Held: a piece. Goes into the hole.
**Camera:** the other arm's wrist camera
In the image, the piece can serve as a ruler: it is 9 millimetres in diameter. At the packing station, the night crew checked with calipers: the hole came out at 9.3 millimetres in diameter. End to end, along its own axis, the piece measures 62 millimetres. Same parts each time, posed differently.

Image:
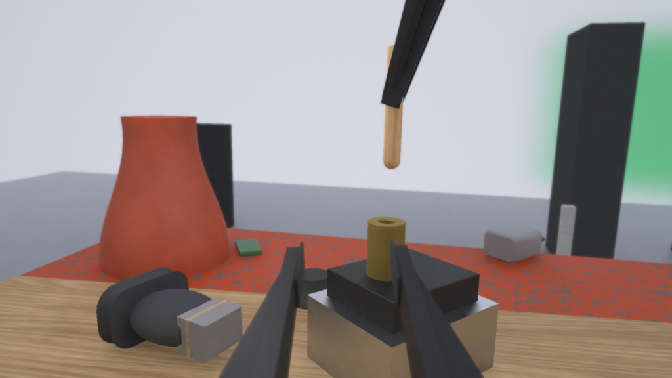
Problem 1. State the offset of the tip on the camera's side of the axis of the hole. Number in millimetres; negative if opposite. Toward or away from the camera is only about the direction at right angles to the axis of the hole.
4
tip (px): [391, 169]
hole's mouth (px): [386, 221]
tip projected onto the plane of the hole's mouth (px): [389, 223]

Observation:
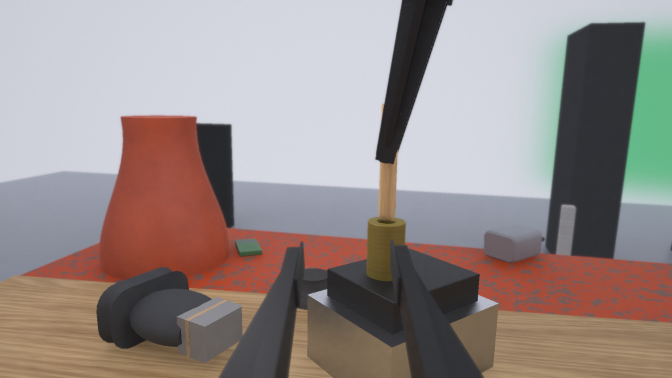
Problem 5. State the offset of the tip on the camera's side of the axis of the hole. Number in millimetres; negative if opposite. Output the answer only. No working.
0
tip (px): [386, 220]
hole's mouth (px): [386, 221]
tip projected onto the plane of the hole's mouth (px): [386, 221]

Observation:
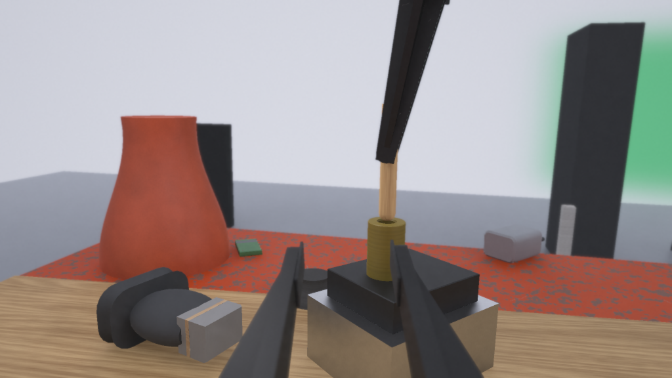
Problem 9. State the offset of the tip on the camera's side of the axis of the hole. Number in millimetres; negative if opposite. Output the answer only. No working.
0
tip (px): [386, 220]
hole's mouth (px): [386, 221]
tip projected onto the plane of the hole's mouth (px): [386, 221]

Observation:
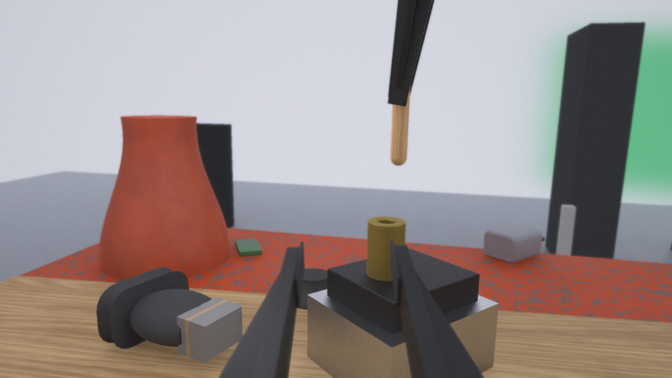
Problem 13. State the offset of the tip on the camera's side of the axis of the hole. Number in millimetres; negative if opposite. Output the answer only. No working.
-10
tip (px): [398, 165]
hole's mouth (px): [386, 221]
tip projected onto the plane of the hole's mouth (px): [396, 216]

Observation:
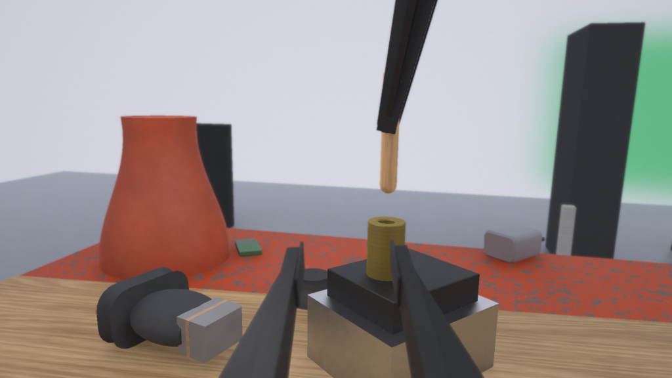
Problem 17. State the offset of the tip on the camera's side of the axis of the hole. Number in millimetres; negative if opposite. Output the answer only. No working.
0
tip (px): [387, 193]
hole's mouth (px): [386, 221]
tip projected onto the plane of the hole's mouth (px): [386, 221]

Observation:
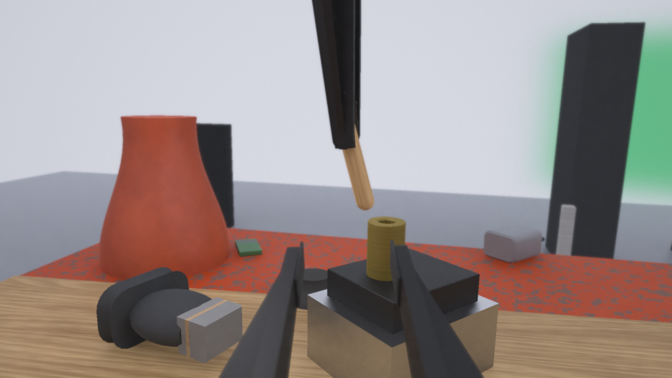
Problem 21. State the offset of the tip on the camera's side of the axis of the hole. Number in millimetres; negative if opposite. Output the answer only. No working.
20
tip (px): [367, 209]
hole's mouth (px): [386, 221]
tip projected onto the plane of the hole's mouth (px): [366, 230]

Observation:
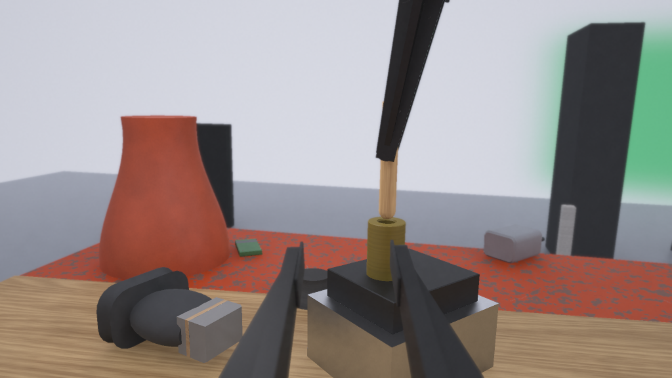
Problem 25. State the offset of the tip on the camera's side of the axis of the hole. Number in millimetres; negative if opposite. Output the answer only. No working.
0
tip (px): [386, 218]
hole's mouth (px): [386, 221]
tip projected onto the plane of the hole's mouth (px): [386, 221]

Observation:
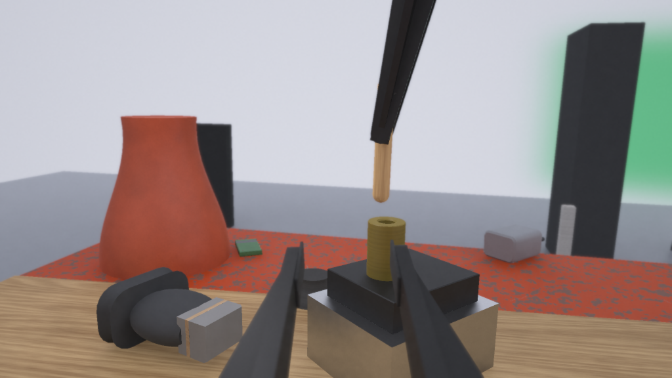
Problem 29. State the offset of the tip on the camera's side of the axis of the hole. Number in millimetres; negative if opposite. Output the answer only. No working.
-1
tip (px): [380, 202]
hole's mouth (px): [386, 221]
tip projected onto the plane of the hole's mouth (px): [379, 220]
